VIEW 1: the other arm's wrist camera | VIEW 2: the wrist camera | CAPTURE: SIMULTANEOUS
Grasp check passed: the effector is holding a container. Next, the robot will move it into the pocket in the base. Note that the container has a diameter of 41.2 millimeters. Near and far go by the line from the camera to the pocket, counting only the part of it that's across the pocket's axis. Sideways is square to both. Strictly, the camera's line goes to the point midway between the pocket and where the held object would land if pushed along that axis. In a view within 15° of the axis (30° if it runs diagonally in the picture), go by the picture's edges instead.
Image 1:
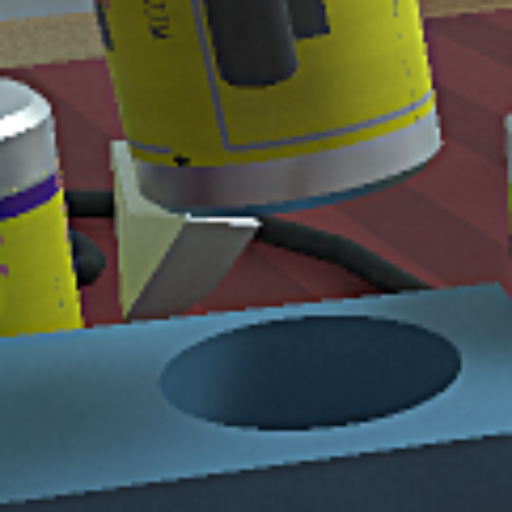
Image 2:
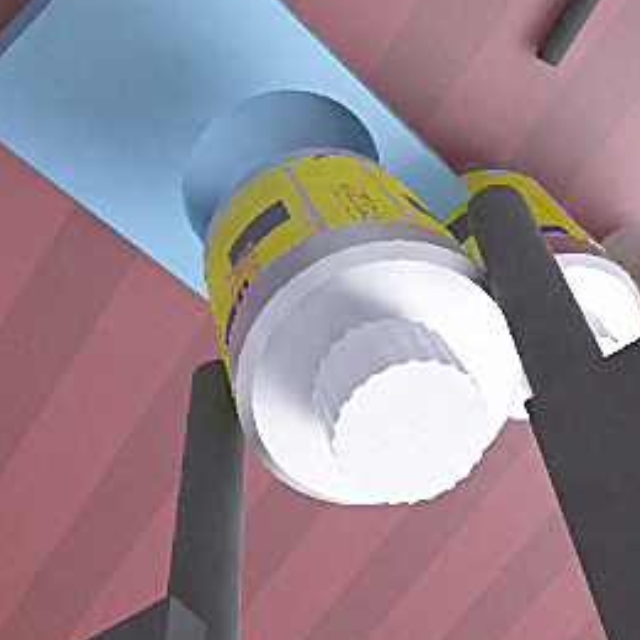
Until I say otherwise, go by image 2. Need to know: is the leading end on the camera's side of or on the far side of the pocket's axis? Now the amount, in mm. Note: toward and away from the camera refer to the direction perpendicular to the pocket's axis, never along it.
0.0 mm
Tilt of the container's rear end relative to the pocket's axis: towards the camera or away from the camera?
towards
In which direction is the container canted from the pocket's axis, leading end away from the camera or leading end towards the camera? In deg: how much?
away, 7 degrees
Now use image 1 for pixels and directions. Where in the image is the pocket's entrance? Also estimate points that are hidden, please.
[313, 369]
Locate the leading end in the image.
[295, 177]
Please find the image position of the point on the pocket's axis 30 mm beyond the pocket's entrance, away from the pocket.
[294, 168]
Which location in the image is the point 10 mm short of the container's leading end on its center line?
[280, 106]
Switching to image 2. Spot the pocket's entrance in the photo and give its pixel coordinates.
[283, 185]
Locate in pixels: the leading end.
[312, 251]
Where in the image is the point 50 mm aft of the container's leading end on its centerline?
[386, 386]
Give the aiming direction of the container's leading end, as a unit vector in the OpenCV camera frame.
[-0.16, -0.32, 0.93]
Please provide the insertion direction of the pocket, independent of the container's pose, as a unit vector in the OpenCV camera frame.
[-0.18, -0.43, 0.88]
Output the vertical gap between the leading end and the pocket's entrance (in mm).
28.7 mm
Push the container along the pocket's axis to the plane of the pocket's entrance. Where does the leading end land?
[282, 185]
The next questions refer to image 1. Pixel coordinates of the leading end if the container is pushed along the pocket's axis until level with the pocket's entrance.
[313, 369]
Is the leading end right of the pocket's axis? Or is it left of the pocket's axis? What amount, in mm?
0.0 mm
